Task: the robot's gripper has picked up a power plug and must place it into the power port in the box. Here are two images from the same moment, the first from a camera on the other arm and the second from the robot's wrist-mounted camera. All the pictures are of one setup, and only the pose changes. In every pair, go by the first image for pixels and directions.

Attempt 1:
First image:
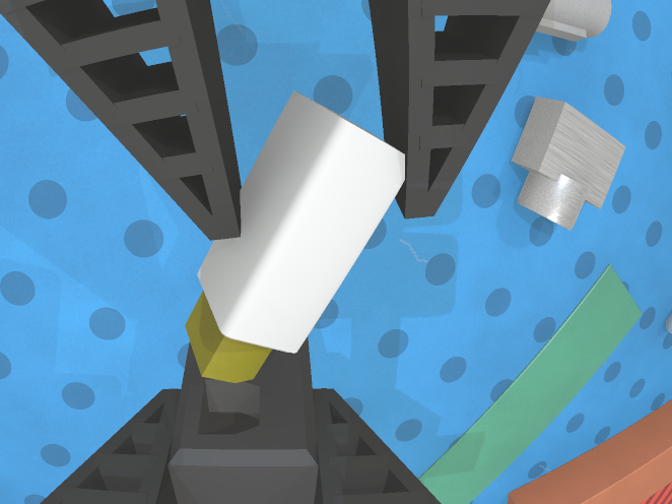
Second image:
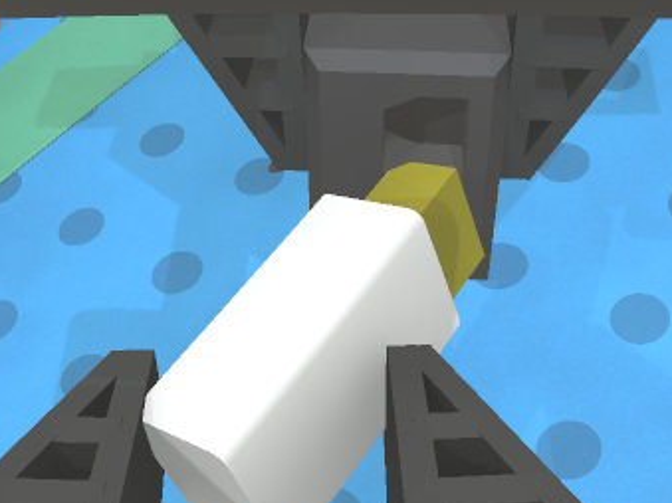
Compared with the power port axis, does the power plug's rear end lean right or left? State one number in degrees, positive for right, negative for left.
30

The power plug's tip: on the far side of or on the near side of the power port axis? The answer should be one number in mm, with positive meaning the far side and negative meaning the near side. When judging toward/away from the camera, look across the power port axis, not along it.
1.8

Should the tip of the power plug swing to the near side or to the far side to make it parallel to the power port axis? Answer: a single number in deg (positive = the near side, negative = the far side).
-6

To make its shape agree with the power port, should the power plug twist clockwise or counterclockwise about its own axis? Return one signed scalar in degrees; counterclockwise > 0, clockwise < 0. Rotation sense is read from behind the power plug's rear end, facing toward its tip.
-18

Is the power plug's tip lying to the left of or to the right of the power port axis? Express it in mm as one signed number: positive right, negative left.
-1.3

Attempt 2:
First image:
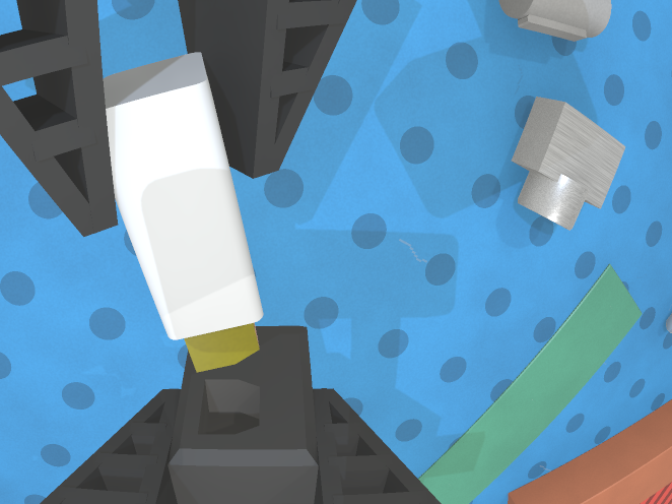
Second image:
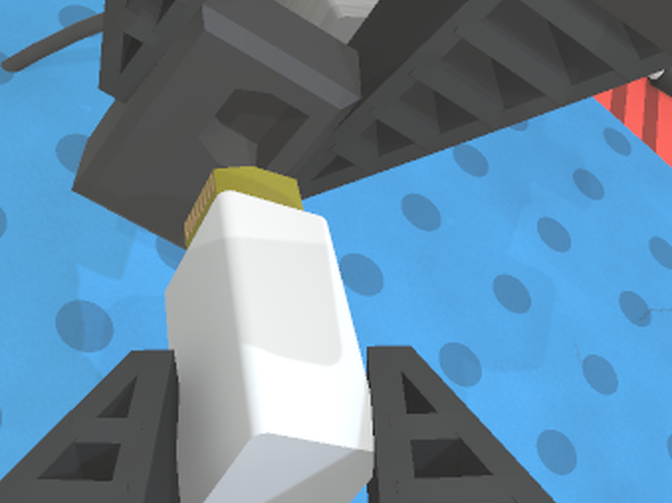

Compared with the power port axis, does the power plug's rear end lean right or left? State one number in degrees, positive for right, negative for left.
-9

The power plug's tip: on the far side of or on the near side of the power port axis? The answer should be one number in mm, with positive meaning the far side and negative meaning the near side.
1.9

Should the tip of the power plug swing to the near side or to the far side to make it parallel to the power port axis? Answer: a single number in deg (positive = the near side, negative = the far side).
3

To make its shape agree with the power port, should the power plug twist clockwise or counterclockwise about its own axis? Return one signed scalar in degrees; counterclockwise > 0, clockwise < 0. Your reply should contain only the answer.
-8

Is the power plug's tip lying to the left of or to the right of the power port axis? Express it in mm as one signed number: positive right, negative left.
0.1

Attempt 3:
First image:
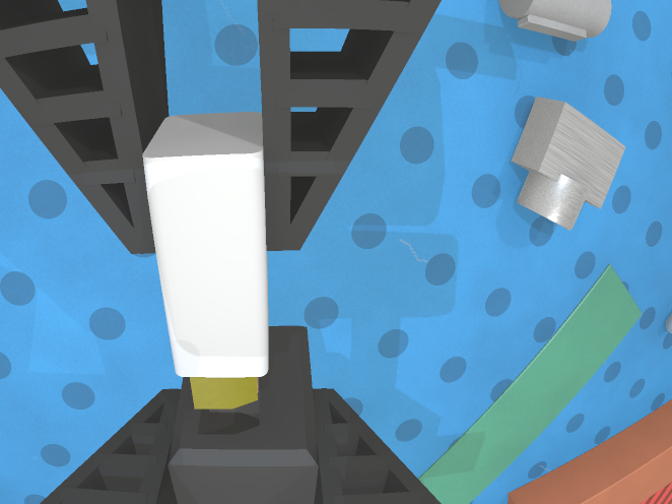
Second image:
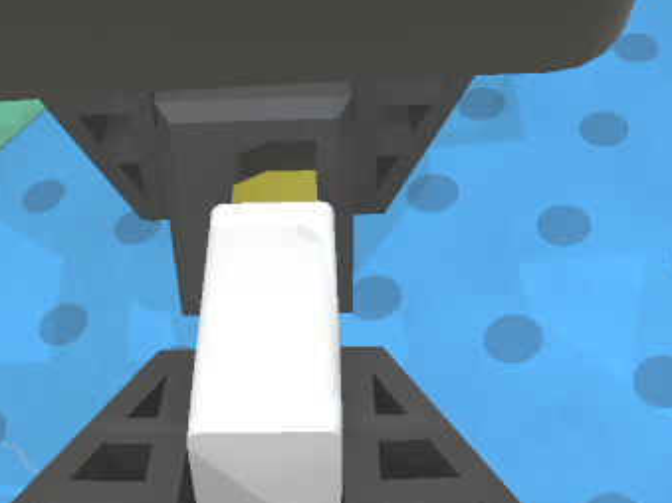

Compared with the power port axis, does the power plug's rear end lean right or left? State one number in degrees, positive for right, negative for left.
0

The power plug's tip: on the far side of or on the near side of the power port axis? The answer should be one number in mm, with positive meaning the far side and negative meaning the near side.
0.0

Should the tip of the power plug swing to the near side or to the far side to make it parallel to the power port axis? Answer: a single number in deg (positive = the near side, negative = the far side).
0

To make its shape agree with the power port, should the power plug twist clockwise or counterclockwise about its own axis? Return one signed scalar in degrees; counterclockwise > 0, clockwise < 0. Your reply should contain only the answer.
0

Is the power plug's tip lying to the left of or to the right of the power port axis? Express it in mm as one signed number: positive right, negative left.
0.0

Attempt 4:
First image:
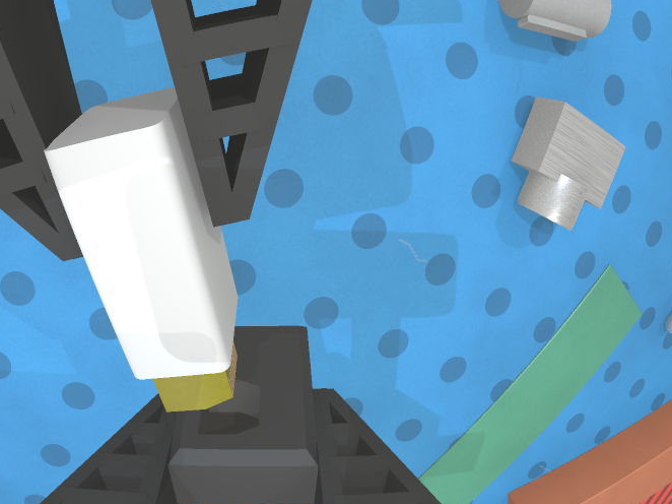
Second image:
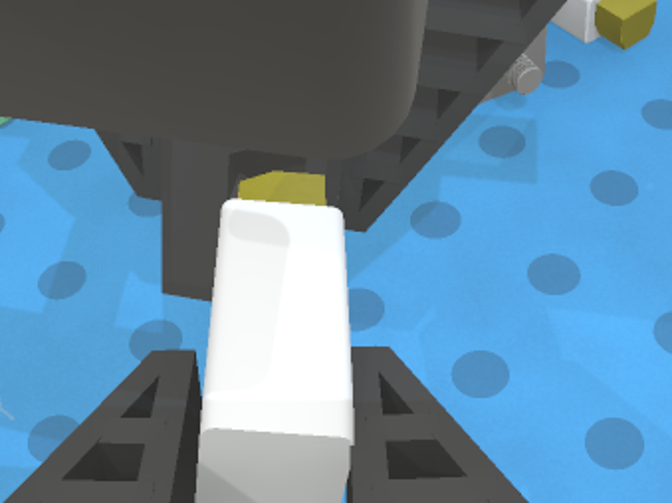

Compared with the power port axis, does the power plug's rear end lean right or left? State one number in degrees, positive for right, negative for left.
-8

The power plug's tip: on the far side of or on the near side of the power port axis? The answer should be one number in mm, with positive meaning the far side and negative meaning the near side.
-4.4

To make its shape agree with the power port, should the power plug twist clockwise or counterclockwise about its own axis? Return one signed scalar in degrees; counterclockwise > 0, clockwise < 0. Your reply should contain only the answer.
1

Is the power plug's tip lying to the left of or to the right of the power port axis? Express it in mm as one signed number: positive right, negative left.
-4.3

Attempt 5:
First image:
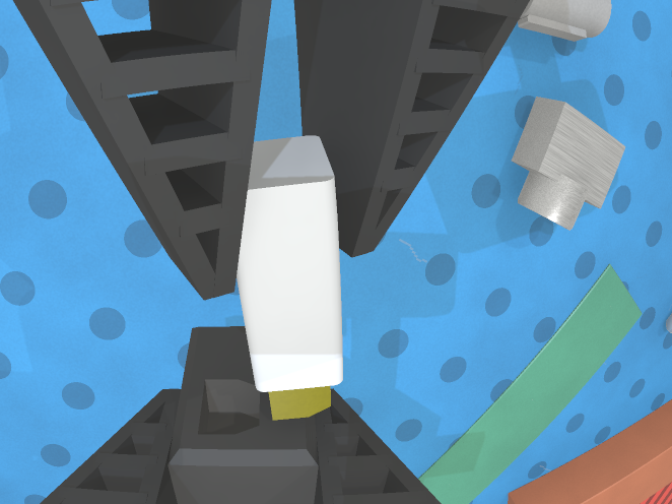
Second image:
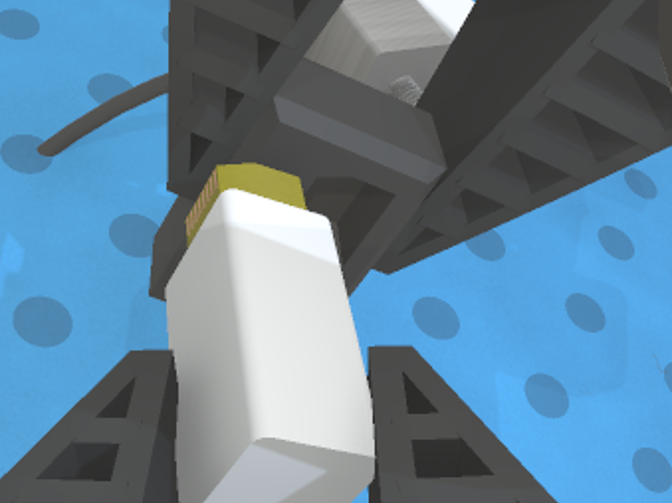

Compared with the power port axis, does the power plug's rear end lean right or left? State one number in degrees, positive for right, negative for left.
-6

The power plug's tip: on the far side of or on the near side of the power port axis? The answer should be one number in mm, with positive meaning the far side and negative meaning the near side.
2.2

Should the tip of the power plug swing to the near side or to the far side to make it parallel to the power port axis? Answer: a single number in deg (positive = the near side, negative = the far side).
0

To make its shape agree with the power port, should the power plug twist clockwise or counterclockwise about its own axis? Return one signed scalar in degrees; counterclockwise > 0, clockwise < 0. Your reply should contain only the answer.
-1

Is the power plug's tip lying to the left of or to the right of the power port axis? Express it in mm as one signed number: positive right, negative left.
13.7

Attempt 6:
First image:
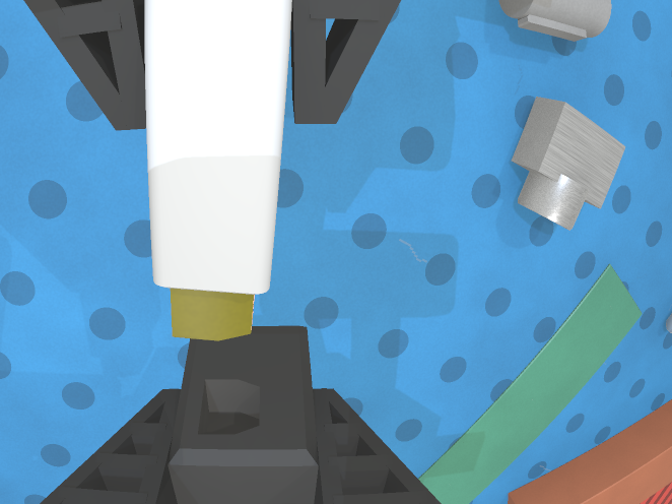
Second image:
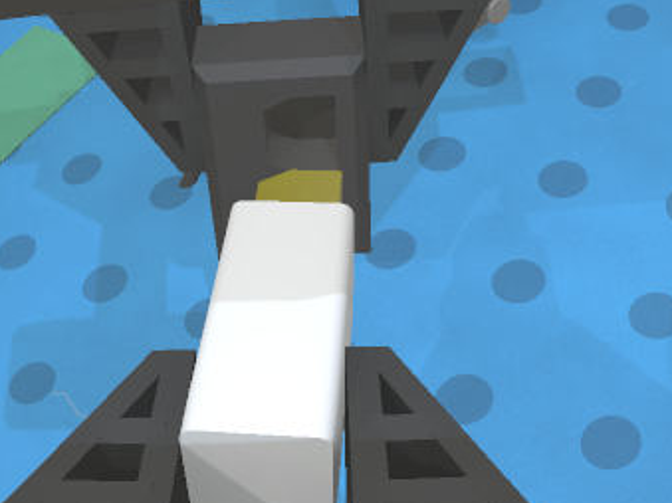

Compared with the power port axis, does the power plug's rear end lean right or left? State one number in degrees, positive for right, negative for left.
5

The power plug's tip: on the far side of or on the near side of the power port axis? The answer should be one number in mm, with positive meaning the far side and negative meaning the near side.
-5.6

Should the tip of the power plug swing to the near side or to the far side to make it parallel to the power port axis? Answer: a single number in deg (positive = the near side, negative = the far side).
1

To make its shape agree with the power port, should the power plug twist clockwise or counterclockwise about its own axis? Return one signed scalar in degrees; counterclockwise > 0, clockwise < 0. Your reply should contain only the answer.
2

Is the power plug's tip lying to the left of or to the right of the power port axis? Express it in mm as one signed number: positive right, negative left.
-1.0
